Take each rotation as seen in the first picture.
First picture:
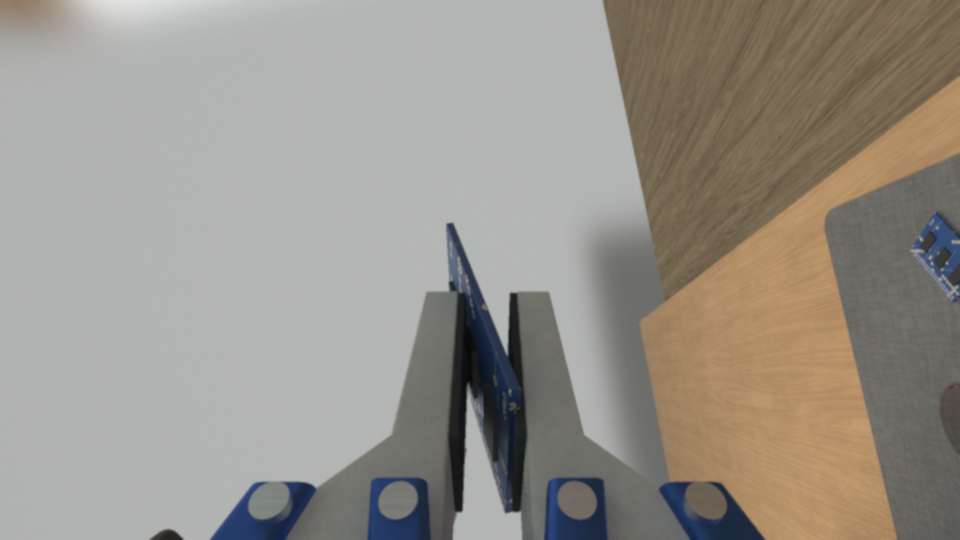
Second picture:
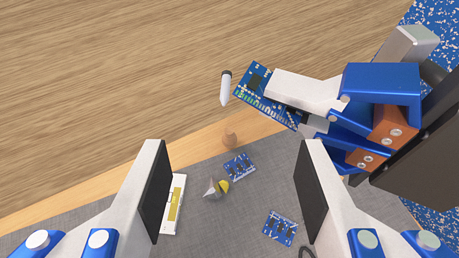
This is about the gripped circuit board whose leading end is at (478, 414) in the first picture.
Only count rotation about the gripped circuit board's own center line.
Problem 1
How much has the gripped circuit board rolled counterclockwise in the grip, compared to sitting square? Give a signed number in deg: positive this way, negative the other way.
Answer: +15.5
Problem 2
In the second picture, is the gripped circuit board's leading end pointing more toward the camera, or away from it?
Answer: Toward
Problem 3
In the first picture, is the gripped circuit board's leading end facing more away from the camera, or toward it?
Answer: Away
